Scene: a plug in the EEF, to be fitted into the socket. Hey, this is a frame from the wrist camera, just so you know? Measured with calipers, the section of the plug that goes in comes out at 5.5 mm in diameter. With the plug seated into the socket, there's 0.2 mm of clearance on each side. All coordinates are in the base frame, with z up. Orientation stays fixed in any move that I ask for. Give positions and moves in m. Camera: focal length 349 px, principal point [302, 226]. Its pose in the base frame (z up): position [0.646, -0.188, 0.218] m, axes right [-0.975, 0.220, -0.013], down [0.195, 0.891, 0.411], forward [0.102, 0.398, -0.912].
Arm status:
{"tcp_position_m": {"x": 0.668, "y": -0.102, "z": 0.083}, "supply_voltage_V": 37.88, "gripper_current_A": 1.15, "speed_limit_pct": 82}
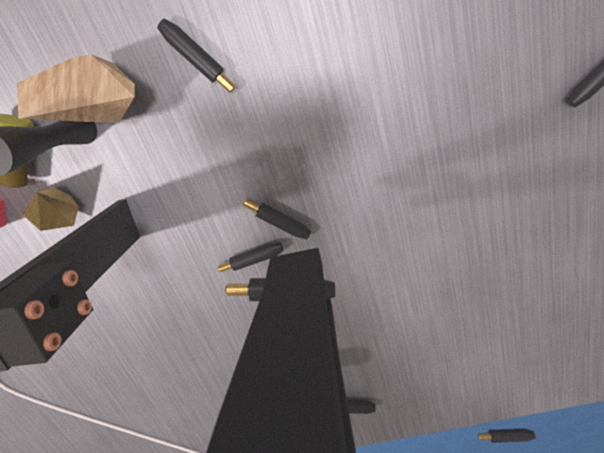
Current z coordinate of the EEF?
0.083
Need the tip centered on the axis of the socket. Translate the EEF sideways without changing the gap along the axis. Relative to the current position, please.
{"x": -0.001, "y": -0.013, "z": 0.015}
